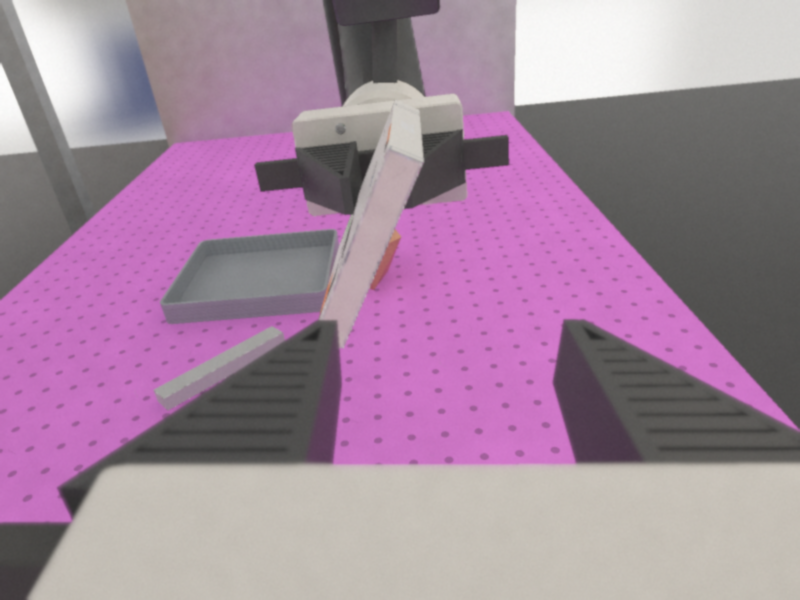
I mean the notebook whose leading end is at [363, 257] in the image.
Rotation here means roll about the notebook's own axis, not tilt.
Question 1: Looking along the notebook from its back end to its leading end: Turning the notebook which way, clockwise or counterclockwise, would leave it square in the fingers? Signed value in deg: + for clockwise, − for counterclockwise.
+28.6
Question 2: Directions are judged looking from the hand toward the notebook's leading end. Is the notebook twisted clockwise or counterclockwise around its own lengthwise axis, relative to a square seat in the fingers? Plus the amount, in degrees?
Counterclockwise, 28.6°
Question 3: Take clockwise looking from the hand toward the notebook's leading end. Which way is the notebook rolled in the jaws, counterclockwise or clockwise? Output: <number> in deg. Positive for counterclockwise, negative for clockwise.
+28.6
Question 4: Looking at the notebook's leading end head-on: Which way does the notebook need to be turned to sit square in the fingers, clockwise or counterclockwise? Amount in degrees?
Counterclockwise, 28.6°
